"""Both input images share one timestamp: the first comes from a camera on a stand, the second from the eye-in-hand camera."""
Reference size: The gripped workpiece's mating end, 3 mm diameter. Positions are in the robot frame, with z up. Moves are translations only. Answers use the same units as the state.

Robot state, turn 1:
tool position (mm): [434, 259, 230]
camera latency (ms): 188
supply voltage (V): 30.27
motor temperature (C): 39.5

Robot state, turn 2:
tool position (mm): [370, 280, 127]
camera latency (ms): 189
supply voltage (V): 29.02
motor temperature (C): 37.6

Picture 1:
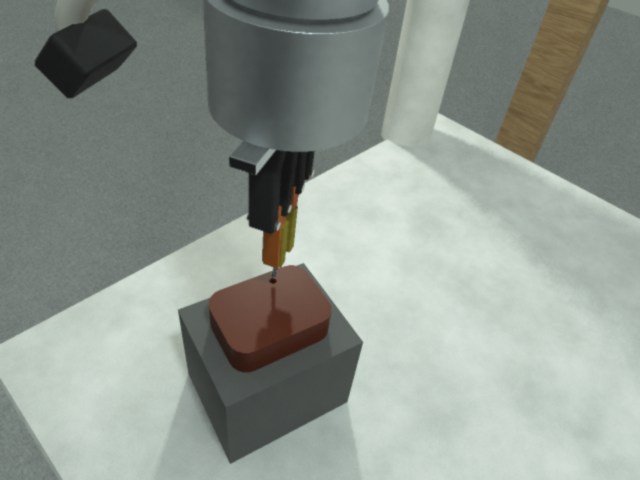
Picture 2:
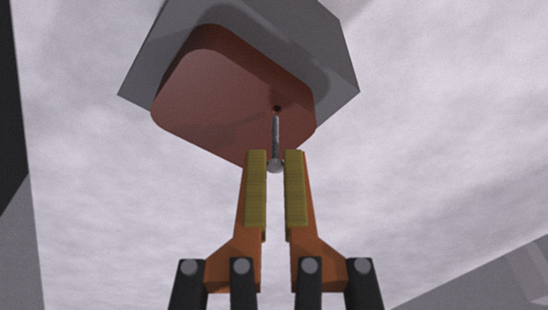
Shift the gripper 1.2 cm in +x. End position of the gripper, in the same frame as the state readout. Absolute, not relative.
[382, 280, 127]
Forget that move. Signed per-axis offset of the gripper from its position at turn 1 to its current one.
[-64, 21, -103]
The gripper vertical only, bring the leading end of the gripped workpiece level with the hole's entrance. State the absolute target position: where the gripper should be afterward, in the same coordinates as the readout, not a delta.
[370, 280, 122]
